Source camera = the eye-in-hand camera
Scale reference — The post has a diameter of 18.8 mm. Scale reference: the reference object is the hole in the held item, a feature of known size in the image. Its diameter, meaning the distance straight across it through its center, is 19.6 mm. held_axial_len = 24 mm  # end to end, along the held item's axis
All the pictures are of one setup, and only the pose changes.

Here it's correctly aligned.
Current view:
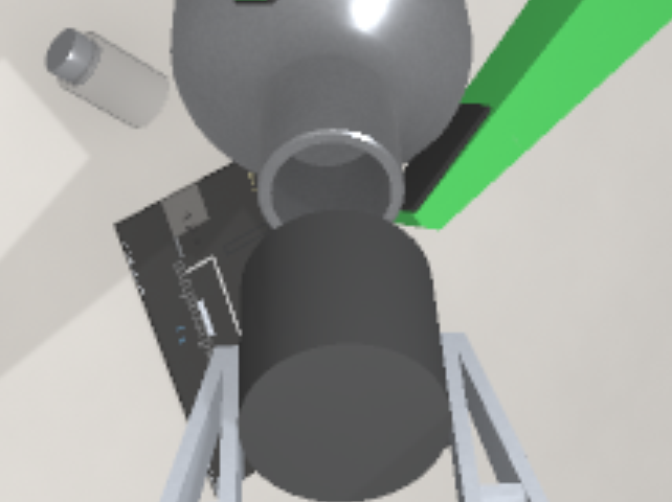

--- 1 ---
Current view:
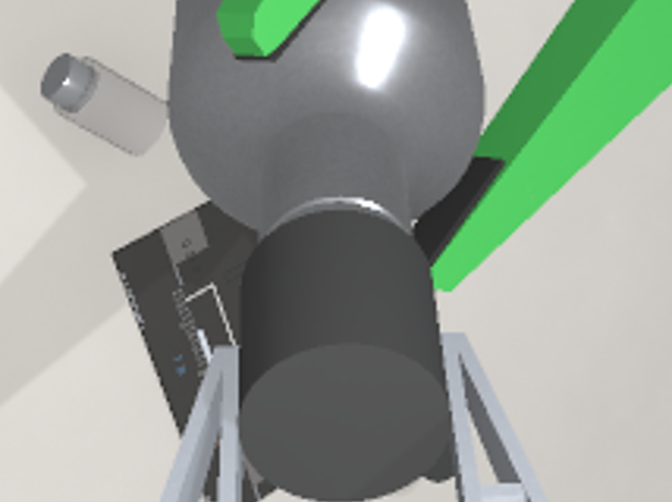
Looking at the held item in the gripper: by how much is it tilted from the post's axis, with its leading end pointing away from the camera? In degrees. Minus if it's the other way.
0

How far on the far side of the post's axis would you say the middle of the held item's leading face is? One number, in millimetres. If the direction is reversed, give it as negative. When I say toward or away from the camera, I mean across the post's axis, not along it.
0
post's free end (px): (337, 263)
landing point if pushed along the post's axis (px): (335, 262)
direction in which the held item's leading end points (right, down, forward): [-0.09, -0.59, 0.80]

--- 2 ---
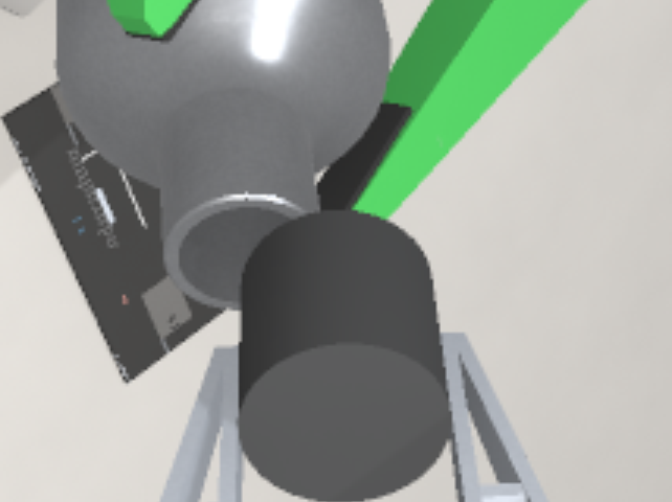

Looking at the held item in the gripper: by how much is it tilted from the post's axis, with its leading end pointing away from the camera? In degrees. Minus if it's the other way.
9

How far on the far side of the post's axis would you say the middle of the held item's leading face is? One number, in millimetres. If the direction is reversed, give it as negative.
4
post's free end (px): (245, 256)
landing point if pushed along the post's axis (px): (334, 269)
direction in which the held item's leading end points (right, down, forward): [-0.09, -0.59, 0.80]

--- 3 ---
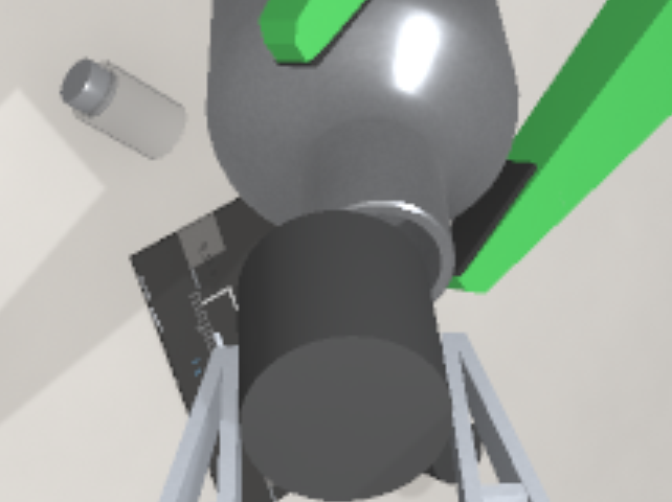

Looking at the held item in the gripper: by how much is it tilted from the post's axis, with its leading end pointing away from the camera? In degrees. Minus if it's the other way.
2

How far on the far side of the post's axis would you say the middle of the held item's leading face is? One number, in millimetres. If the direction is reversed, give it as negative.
-2
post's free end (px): (378, 266)
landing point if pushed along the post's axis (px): (331, 255)
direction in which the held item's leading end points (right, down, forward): [-0.12, -0.56, 0.82]

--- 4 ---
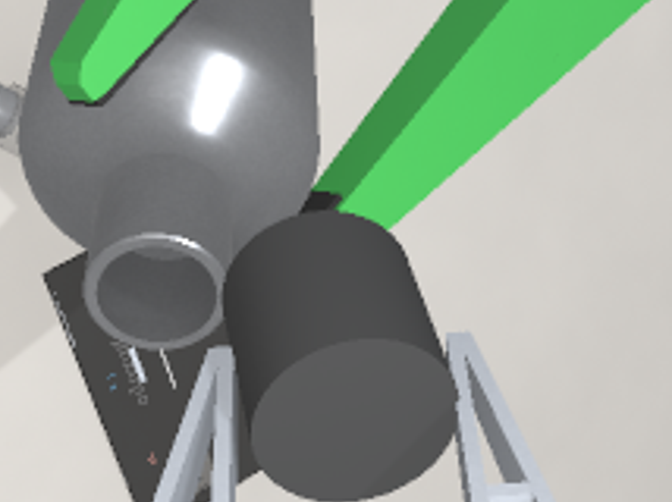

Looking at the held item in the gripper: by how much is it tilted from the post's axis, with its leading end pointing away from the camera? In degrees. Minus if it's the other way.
1

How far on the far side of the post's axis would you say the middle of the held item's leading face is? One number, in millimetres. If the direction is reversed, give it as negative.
-14
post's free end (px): (157, 295)
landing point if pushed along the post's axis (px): (313, 211)
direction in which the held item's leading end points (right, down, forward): [-0.24, -0.57, 0.79]

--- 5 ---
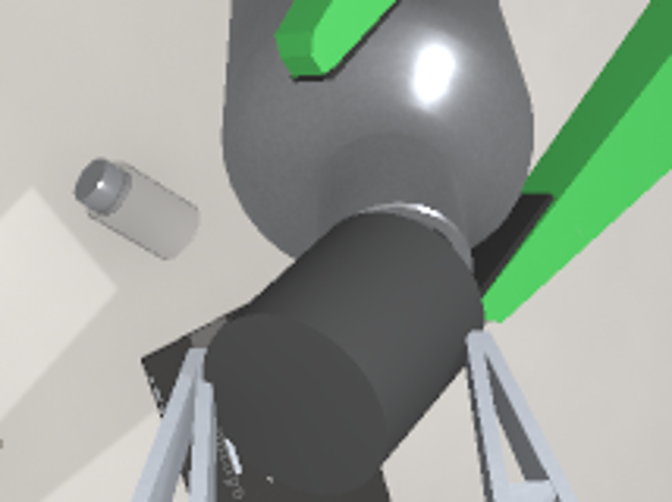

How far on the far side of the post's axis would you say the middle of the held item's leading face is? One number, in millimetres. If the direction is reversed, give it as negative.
0
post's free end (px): (395, 273)
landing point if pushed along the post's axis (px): (395, 271)
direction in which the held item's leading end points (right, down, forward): [0.44, -0.47, 0.77]

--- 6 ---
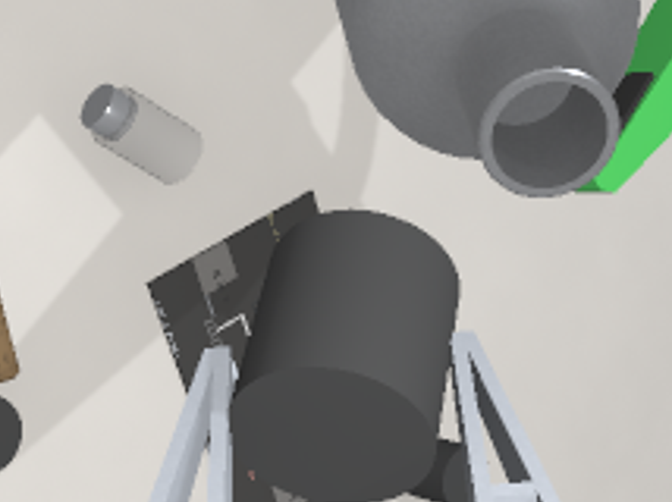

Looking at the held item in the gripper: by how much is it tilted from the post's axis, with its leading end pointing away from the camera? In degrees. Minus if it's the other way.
-7
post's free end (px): (550, 135)
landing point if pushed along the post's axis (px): (344, 190)
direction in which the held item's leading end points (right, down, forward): [0.11, -0.69, 0.71]

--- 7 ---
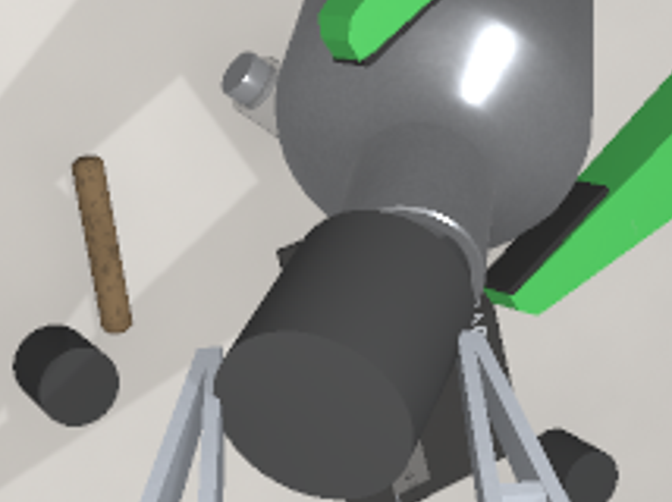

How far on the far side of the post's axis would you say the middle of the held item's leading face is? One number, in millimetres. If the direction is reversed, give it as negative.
0
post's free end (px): (406, 273)
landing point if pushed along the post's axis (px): (387, 273)
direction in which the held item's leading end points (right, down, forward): [0.28, -0.55, 0.79]
